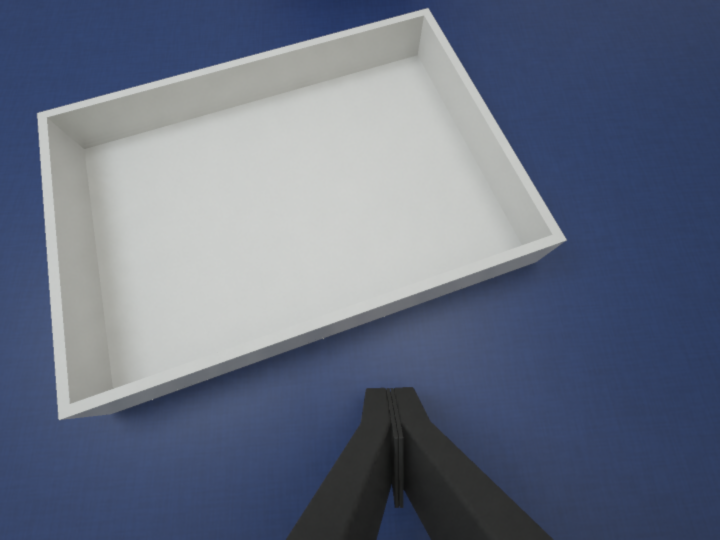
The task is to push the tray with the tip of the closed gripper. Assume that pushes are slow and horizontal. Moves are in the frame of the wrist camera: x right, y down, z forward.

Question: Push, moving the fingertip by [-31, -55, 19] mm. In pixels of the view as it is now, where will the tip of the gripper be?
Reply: [316, 274]

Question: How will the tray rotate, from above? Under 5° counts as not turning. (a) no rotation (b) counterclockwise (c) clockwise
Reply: a

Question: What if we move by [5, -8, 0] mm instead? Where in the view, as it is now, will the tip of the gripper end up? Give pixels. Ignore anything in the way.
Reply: [402, 394]

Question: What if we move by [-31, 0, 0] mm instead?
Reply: [309, 416]
